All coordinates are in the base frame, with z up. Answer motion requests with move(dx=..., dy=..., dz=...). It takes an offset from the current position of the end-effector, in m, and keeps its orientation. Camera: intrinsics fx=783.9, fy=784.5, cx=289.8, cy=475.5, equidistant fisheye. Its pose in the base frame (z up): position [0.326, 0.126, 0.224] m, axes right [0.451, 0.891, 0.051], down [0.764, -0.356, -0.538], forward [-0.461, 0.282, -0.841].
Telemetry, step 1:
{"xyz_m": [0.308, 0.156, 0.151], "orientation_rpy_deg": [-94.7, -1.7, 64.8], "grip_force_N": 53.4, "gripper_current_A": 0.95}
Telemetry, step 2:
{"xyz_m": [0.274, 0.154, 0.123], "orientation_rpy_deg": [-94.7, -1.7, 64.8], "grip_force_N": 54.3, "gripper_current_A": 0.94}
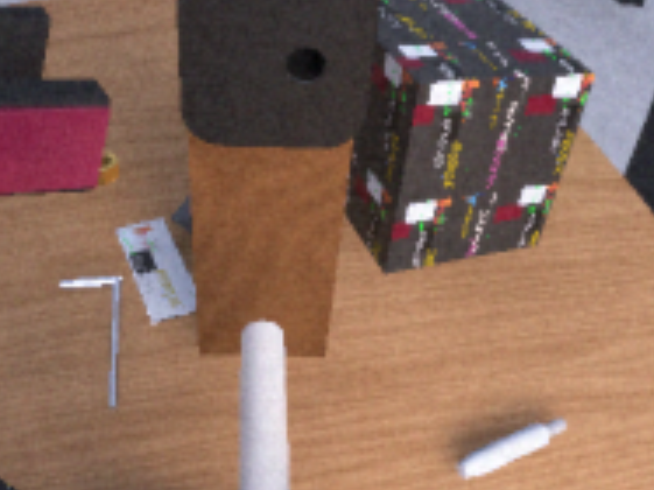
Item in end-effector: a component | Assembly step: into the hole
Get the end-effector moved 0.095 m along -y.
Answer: move(dx=0.000, dy=-0.095, dz=0.000)
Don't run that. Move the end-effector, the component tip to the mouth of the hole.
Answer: move(dx=-0.051, dy=0.034, dz=0.023)
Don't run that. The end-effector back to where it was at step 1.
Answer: move(dx=0.034, dy=0.002, dz=0.028)
